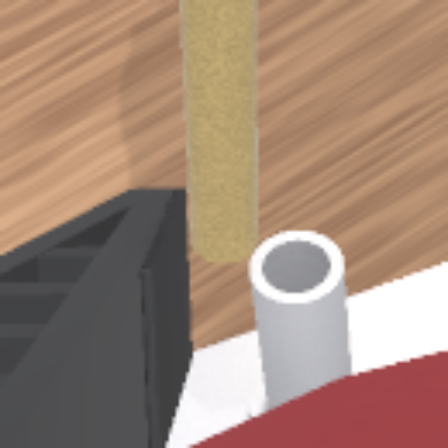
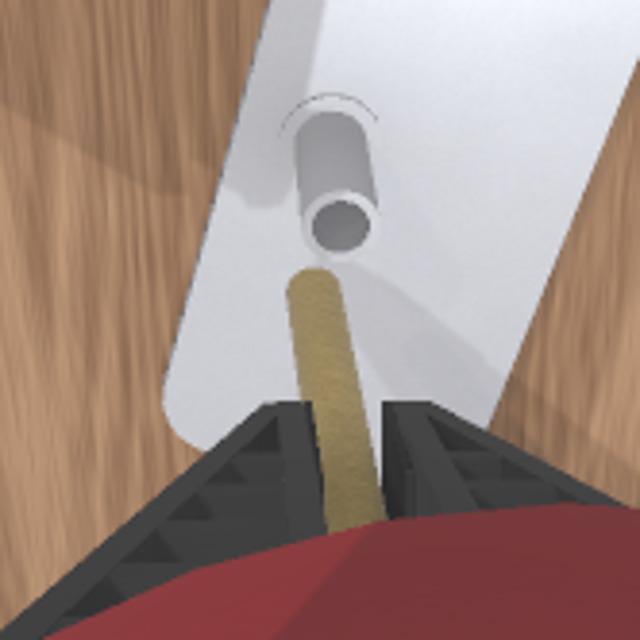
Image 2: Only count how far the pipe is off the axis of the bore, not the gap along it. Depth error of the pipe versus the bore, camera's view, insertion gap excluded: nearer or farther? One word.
farther

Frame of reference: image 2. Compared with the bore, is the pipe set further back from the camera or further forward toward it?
Further back

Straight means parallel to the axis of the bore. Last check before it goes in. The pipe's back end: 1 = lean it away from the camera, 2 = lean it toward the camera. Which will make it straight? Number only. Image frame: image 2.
1

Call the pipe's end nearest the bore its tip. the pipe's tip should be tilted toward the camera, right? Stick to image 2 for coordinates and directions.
yes

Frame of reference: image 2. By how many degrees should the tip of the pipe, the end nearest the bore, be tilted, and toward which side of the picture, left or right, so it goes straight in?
2° to the right

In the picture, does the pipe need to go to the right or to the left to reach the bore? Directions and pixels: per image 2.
It needs to go to the right.

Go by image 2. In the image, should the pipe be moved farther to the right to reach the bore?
Yes
